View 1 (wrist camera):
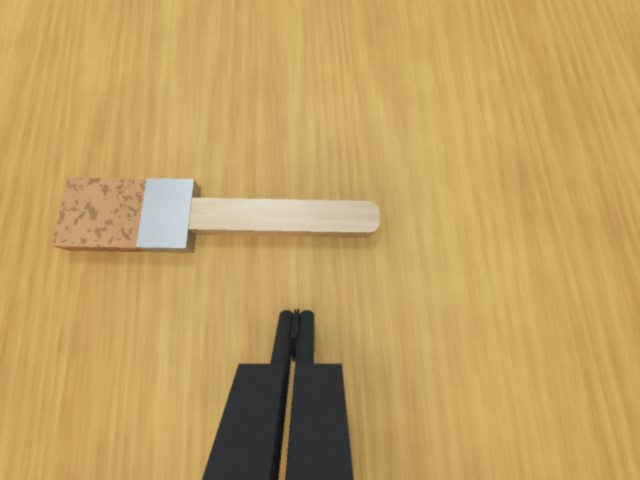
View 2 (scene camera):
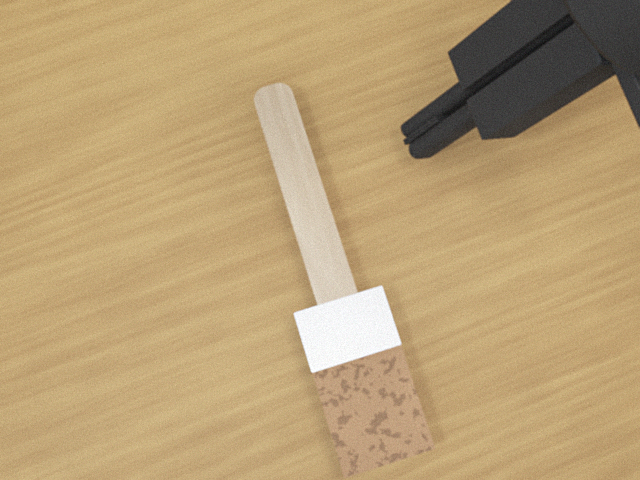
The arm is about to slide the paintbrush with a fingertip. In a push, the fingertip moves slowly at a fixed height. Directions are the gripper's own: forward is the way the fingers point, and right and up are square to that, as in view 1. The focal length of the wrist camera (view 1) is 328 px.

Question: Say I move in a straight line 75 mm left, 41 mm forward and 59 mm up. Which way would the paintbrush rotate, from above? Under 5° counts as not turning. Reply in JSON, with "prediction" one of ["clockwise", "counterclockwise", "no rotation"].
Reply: {"prediction": "no rotation"}

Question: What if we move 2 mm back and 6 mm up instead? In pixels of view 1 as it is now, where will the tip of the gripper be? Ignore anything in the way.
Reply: (297, 312)
